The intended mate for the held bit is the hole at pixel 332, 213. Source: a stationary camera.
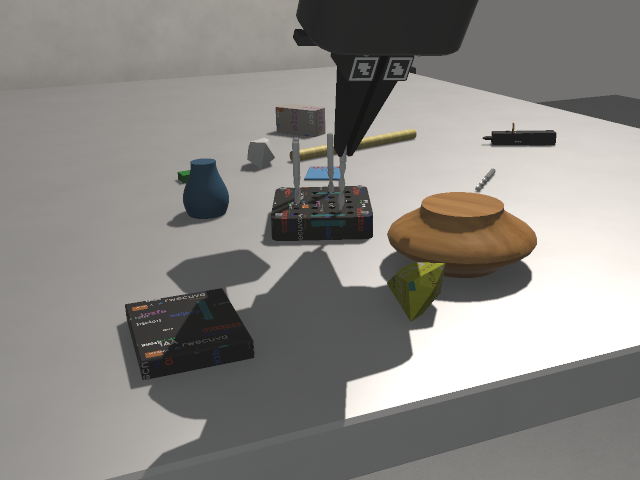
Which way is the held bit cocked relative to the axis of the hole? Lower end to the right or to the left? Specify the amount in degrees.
3° left

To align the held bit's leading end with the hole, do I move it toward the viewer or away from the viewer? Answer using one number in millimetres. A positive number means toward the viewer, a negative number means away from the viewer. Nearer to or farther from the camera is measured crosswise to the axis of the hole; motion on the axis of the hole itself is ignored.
+2

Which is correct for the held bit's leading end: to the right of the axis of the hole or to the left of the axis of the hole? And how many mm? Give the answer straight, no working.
6 mm right

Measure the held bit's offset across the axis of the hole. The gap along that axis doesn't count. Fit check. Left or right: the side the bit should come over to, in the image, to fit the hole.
Left
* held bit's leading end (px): (340, 209)
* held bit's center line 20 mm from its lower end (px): (341, 180)
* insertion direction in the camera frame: [0.02, 0.94, 0.35]
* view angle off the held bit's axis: 74°
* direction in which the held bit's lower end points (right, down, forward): [-0.03, 0.95, 0.32]
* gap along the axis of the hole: 2 mm
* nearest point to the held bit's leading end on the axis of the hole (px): (332, 210)
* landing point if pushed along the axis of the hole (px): (340, 212)
